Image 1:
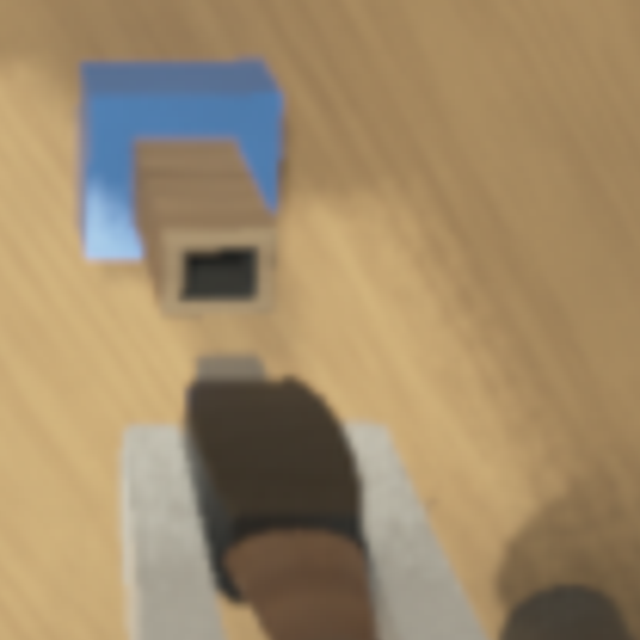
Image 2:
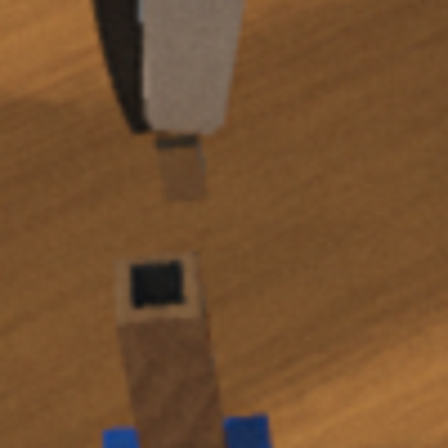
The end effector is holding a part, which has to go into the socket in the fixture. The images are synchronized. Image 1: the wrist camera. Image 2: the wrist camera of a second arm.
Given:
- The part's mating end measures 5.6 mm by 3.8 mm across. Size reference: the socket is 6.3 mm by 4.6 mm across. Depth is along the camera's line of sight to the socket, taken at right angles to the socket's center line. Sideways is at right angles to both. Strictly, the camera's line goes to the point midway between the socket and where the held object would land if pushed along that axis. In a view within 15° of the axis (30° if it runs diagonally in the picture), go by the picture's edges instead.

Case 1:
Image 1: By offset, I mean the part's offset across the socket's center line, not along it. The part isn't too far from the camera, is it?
Yes, it is.

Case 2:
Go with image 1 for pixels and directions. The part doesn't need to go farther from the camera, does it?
No, it doesn't.

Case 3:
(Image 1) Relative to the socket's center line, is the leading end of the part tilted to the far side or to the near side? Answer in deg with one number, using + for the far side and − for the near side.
1

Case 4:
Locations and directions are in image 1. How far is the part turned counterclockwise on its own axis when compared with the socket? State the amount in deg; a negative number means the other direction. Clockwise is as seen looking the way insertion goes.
0

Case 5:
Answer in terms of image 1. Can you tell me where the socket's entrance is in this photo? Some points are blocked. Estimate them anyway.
(219, 274)

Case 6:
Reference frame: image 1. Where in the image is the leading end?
(225, 374)

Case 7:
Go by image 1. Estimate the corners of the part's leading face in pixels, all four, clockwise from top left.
(193, 354), (259, 353), (256, 394), (191, 395)

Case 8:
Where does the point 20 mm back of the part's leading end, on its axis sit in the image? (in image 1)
(265, 481)

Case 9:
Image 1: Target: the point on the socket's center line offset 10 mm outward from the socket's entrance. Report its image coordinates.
(236, 319)

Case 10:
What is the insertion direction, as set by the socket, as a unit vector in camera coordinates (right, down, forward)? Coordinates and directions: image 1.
[0.00, -0.42, 0.91]

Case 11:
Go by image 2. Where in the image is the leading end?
(185, 184)

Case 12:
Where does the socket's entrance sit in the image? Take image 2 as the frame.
(156, 284)

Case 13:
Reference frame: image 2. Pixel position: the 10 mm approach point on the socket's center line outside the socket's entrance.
(142, 197)

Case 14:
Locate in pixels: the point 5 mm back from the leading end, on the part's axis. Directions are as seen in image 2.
(177, 138)

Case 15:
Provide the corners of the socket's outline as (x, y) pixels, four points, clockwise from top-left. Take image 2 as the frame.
(131, 266), (179, 261), (182, 302), (134, 306)

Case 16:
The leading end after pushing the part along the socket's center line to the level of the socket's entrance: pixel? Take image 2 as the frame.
(201, 287)

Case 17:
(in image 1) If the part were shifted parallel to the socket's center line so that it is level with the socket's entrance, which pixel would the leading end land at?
(205, 318)
